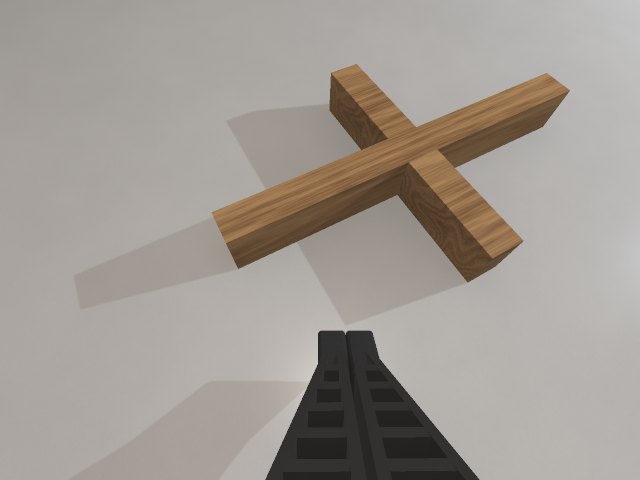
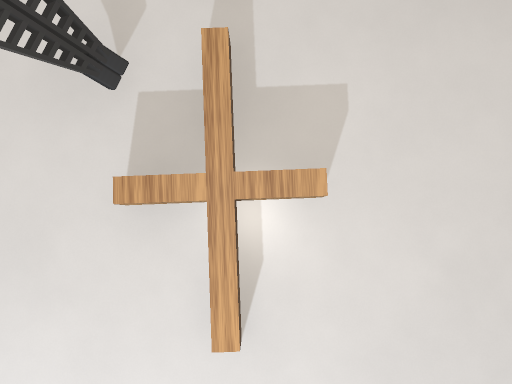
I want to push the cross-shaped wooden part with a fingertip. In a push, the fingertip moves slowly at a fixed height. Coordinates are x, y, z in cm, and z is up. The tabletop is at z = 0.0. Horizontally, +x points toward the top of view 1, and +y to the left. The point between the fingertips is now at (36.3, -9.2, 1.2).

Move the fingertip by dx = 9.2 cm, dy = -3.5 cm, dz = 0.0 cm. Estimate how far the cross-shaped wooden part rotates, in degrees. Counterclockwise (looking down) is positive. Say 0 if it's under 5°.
0
